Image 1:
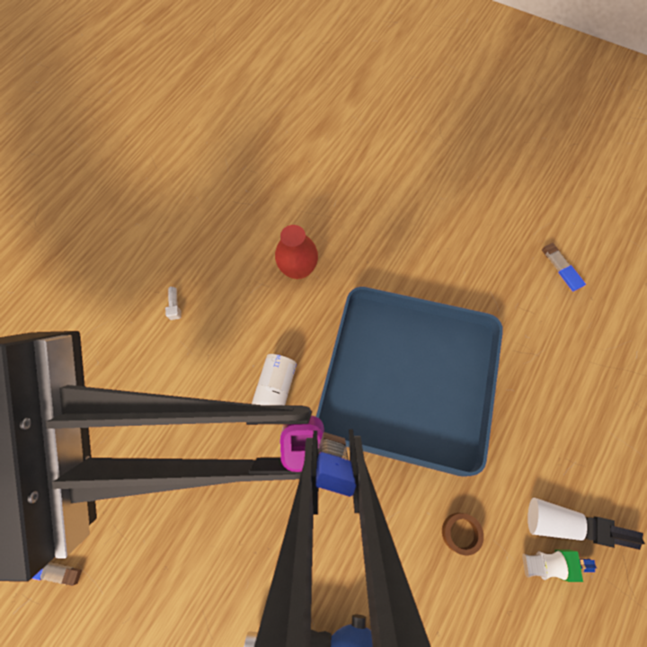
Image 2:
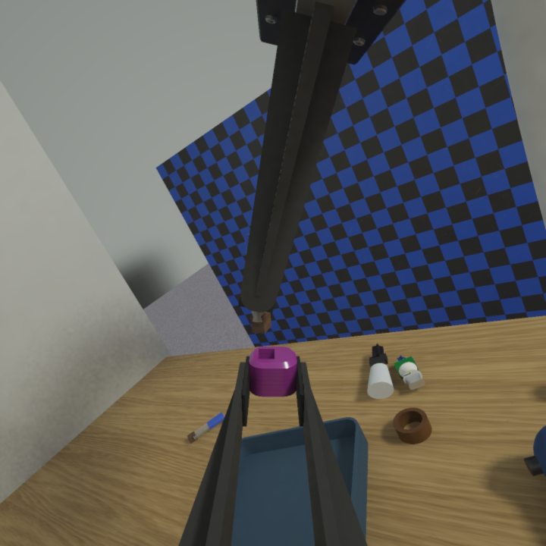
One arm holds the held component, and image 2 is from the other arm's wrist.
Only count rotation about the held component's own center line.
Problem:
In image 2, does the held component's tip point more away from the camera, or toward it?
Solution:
Away

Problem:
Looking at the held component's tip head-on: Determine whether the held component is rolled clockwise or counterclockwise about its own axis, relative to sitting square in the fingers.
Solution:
Counterclockwise
